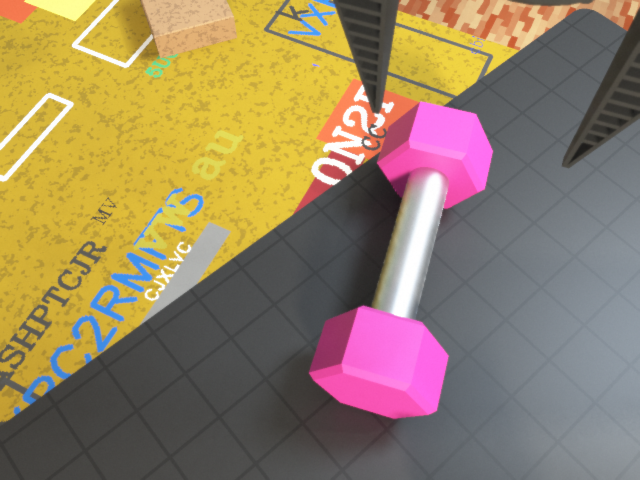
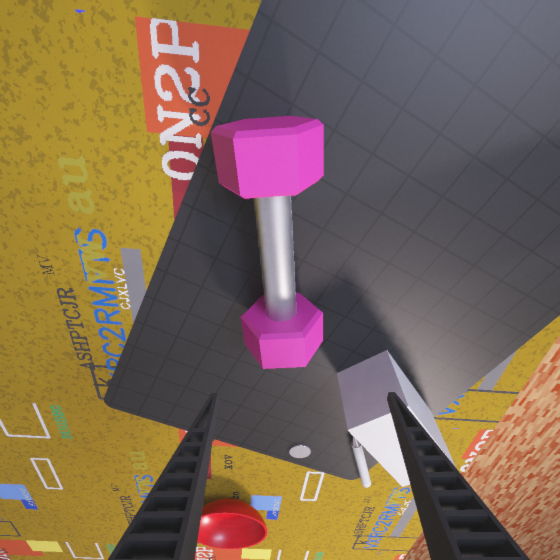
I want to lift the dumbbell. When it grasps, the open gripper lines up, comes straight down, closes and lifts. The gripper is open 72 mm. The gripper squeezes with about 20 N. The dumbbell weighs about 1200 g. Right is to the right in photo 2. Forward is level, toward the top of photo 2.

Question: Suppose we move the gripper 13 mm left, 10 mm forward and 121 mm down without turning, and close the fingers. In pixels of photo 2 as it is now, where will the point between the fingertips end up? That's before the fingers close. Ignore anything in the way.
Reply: [275, 247]

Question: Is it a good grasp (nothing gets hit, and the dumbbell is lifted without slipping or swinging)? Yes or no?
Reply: Yes
